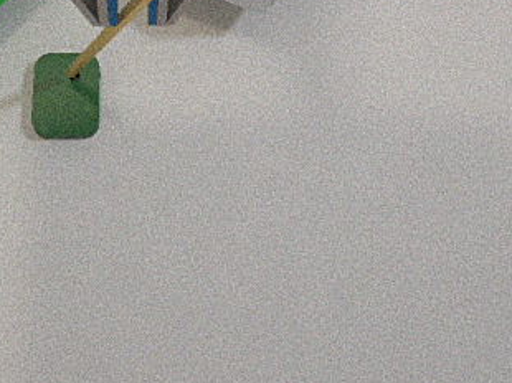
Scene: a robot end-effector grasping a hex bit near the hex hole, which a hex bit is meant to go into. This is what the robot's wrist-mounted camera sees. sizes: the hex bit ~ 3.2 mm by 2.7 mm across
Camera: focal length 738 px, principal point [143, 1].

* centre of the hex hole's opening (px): [74, 76]
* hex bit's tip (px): [70, 72]
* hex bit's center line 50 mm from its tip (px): [116, 24]
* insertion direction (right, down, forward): [-0.01, 0.45, 0.89]
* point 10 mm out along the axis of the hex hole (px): [72, 63]
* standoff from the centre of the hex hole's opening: 5.9 mm
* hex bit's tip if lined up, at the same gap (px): [73, 69]
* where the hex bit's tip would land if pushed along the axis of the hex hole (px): [71, 80]
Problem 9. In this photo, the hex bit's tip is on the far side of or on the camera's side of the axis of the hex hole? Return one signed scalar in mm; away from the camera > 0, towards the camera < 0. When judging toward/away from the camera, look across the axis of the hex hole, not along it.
-0.8
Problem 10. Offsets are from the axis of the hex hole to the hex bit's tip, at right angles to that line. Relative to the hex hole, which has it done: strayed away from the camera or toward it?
toward
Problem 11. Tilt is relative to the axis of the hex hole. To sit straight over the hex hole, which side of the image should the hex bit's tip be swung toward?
Right
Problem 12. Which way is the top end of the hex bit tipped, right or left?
It's tipped right.
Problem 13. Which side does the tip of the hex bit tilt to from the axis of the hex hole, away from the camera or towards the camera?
away
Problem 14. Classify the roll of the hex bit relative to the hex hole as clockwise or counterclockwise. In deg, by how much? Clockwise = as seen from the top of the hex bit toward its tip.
Hard to tell from this view: probably between 10° clockwise and 28° counterclockwise. I'd look again from closer, or from another side.
